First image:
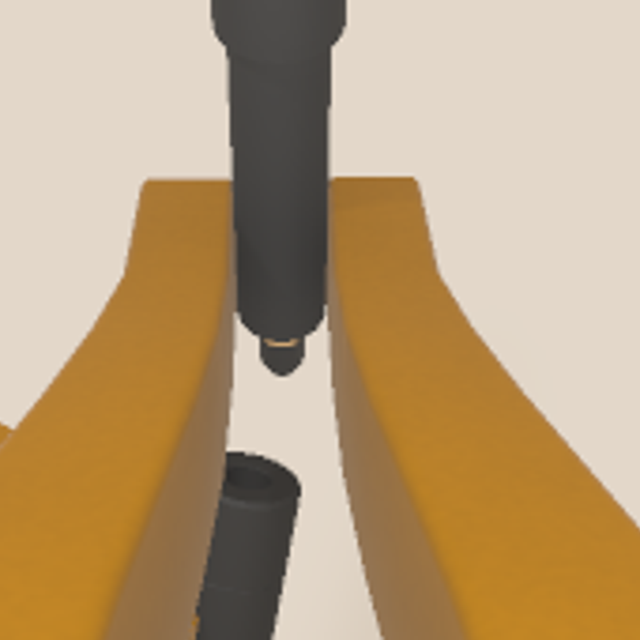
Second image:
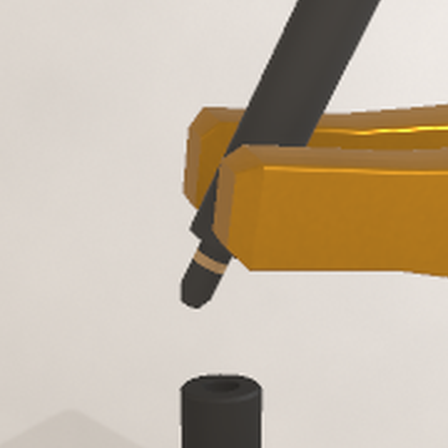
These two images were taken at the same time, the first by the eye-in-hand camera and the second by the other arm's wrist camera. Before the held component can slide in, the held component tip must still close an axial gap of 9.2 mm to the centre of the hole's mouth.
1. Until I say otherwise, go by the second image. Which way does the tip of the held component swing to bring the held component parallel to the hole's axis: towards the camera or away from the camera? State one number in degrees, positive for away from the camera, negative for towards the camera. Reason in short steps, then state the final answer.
If it were straight, the held component would be seen about 76° from end-on
It's seen about 75° from end-on
Its back end leans 76 - 75 = 1° towards the camera, so its tip points away from the camera
Answer: -1
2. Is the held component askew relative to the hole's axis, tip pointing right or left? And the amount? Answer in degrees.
Left, 28°
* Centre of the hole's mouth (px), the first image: [247, 476]
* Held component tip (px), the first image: [282, 366]
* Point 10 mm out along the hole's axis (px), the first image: [266, 369]
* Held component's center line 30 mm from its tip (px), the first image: [279, 86]
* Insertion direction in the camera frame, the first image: [-0.17, 0.91, 0.39]
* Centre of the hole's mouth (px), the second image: [220, 385]
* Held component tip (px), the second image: [189, 303]
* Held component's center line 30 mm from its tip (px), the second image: [326, 25]
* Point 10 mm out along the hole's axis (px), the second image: [219, 296]
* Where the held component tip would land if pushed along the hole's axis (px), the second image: [192, 384]
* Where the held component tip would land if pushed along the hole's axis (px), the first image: [264, 462]
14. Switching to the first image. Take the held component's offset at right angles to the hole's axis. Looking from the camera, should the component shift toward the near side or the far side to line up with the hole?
Near side
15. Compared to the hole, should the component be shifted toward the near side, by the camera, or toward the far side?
Toward the near side, 3.1 mm.
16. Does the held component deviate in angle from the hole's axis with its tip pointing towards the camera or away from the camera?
Away
